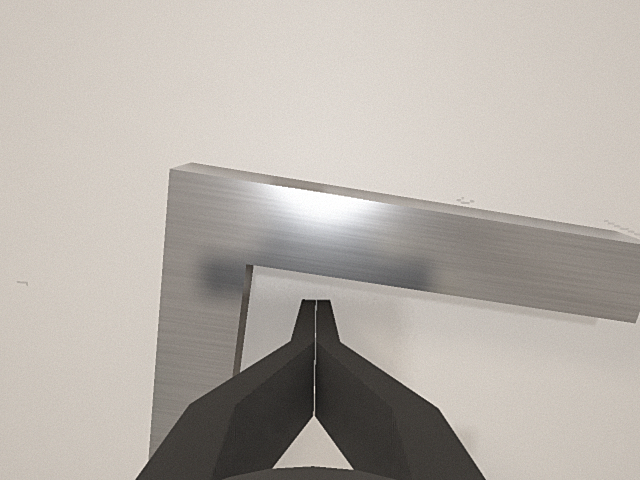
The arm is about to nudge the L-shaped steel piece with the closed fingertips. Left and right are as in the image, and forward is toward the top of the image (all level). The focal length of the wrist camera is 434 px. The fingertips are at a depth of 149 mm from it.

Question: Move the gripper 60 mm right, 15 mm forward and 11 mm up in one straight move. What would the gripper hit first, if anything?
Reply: The L-shaped steel piece

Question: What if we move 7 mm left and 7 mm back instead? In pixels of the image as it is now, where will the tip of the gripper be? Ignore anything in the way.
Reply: (295, 350)

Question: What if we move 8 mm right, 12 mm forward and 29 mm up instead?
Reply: (342, 340)

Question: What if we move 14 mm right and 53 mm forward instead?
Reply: (358, 175)

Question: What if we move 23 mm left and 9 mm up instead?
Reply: (245, 344)

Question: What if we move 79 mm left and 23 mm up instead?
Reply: (45, 367)
